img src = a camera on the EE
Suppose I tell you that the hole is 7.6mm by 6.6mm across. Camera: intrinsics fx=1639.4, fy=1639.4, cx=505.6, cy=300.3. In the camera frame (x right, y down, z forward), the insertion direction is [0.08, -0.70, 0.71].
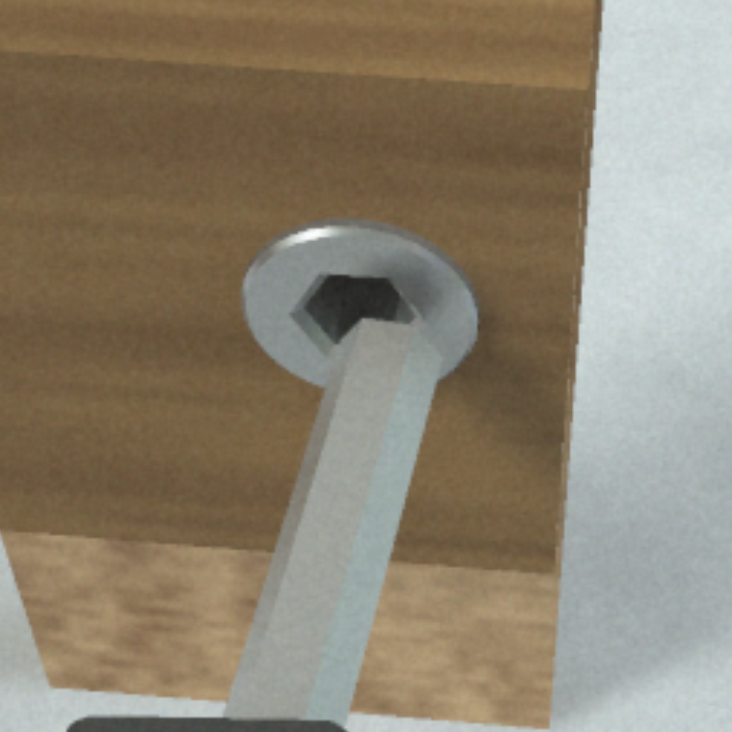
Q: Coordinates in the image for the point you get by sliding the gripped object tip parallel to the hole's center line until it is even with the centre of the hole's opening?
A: (397, 318)

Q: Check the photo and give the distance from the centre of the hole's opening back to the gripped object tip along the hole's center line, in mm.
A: 2.3

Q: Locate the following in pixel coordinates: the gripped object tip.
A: (392, 344)

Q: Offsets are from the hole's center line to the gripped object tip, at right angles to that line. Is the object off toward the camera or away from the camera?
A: toward the camera

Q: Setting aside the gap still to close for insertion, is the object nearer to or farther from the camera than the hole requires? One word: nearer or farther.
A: nearer

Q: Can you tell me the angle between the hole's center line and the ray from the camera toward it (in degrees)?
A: 46.4

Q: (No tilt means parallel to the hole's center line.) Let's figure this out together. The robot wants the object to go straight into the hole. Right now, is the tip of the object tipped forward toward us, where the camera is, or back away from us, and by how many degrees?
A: Forward toward us, 9.6 degrees.

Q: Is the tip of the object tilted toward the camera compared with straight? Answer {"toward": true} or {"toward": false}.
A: {"toward": true}

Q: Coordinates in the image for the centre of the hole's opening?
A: (358, 319)

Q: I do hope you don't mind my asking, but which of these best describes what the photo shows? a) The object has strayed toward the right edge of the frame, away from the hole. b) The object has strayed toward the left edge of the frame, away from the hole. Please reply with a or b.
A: a

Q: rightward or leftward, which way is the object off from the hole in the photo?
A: rightward

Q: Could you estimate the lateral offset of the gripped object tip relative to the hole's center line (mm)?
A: 2.6
